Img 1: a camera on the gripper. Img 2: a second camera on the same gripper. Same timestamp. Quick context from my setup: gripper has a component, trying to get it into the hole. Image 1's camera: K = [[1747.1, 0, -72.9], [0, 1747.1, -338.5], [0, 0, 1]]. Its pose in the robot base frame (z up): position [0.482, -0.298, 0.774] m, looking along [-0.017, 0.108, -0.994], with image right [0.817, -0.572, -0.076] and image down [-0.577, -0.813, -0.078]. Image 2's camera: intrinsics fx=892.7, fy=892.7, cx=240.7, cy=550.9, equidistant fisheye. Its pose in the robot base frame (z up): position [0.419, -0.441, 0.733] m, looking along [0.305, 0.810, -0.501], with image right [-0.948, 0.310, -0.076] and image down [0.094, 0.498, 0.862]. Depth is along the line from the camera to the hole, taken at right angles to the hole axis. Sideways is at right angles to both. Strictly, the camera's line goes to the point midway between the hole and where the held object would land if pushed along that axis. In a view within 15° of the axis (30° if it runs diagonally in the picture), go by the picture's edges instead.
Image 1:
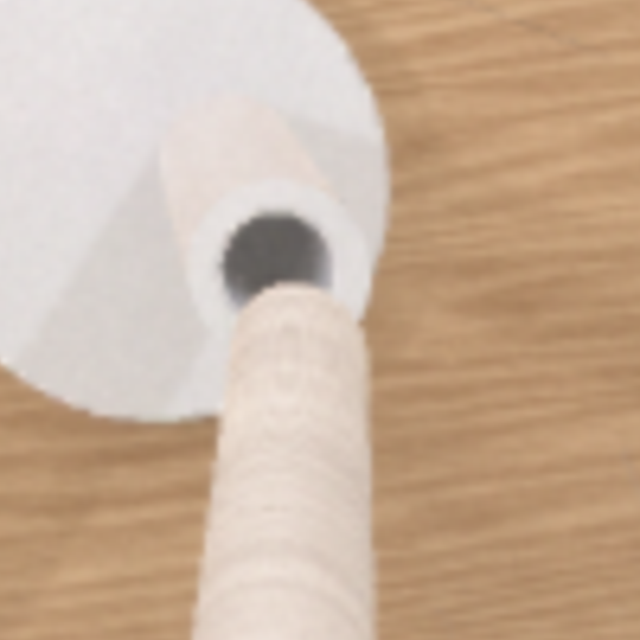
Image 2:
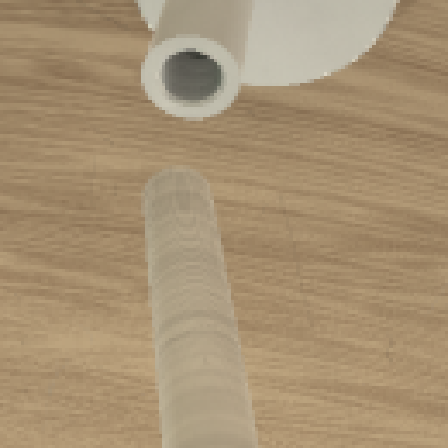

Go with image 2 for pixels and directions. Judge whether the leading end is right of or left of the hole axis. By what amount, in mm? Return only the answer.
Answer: Right, 2.6 mm
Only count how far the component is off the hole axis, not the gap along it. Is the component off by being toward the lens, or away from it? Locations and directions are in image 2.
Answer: Away from the lens, 3.0 mm.
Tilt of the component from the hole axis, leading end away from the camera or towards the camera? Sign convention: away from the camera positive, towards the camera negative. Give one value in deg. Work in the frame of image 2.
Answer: 9
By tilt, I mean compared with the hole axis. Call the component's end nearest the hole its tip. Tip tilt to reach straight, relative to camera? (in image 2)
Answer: 9° toward the camera.
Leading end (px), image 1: (298, 348)
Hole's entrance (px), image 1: (279, 271)
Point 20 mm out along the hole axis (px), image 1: (302, 323)
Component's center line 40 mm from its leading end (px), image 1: (285, 604)
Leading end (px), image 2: (177, 195)
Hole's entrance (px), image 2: (190, 78)
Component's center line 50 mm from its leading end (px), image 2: (201, 377)
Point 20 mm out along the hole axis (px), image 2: (178, 127)
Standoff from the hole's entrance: 38.0 mm
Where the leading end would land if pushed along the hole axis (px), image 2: (199, 92)
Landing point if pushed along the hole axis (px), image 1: (254, 246)
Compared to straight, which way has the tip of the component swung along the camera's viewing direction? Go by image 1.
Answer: Toward the camera
